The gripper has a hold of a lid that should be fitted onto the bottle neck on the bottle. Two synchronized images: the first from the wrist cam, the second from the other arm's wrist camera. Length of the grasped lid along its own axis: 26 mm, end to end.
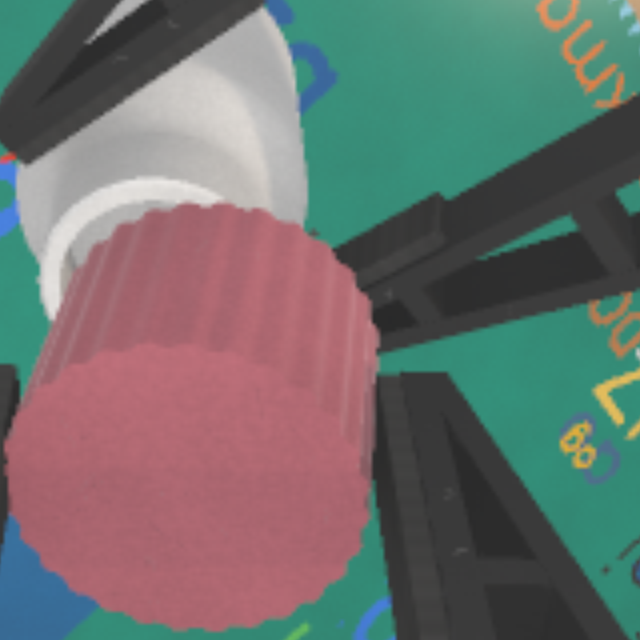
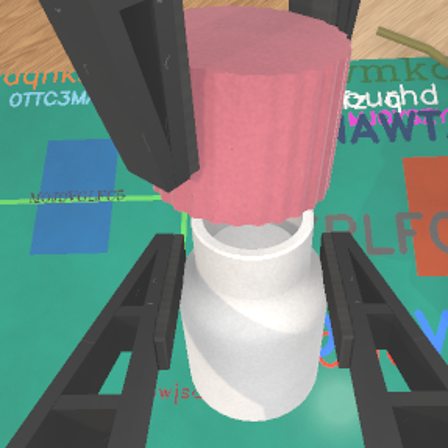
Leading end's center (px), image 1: [217, 345]
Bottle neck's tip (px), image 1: [155, 287]
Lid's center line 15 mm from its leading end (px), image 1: [198, 428]
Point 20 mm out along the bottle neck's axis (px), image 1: [148, 382]
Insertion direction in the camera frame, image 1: [0.01, -0.59, 0.81]
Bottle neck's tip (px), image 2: [252, 213]
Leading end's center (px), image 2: [240, 172]
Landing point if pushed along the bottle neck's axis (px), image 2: [242, 236]
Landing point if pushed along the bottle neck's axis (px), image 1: [217, 266]
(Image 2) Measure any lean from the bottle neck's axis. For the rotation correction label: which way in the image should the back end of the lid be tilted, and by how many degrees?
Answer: Left, 4°
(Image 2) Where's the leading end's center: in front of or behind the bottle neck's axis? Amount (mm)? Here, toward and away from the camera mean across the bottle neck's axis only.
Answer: 7.5 mm in front
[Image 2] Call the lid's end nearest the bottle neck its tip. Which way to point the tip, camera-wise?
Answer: Away from the camera.
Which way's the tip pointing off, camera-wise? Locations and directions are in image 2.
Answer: Toward the camera.
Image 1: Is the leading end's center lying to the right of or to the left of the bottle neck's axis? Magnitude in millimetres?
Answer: 7.2 mm right
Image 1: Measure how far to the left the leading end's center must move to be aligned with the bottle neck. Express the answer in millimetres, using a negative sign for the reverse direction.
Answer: 7.2
